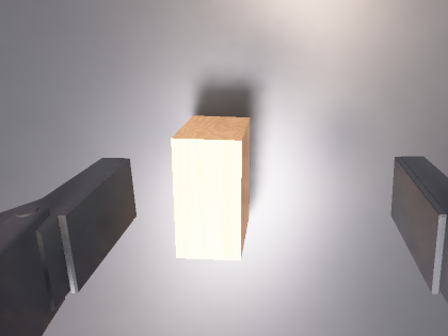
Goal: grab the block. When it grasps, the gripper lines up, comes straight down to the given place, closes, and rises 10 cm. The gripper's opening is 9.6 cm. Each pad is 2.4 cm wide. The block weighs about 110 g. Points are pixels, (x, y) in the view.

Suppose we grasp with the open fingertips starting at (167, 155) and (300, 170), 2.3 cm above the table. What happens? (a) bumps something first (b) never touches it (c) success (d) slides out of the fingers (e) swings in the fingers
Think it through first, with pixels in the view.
Way in: clear.
The fingers overlap it by 2.5 cm from their tips.
Width at the pads: 4.4 cm
Once gripped, the pads press on it head-on.
Weight: about 110 g
Center of mass: (215, 183), 1.7 cm horizontally from the middle of where it's gripped
The pads can hold that.
Answer: c
